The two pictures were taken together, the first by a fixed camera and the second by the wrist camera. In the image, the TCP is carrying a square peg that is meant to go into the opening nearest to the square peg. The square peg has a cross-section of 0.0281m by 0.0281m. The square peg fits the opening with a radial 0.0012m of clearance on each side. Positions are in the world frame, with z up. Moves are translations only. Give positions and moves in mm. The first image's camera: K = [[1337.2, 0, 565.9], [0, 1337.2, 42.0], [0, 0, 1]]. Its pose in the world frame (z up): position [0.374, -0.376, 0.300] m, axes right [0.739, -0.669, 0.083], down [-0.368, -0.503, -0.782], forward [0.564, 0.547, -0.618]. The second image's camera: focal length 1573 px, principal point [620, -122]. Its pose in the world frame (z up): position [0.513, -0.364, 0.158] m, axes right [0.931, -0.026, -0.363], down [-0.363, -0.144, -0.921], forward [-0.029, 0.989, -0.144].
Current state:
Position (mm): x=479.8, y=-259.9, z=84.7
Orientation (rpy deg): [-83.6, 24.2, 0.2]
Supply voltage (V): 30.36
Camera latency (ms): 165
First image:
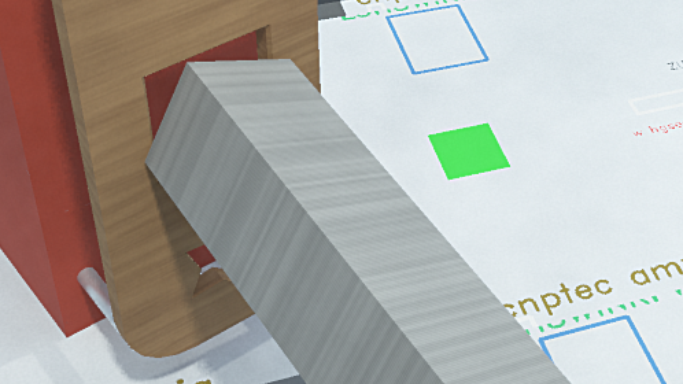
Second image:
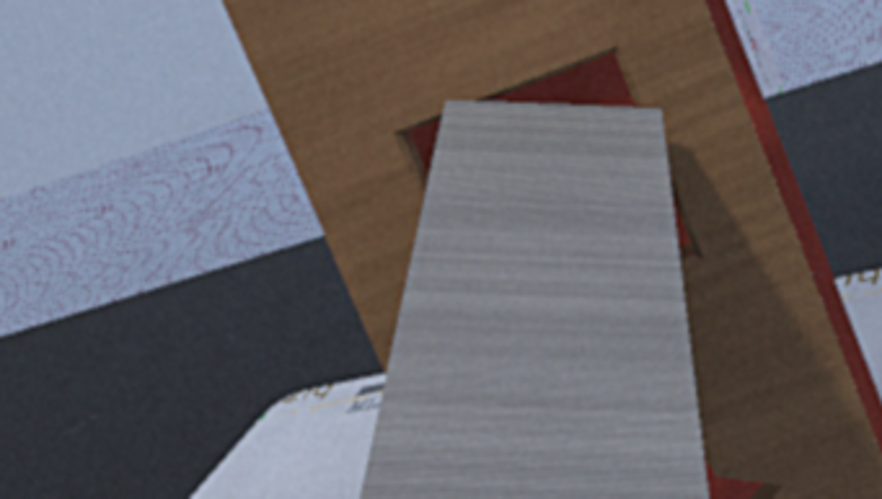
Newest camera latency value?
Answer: 165 ms
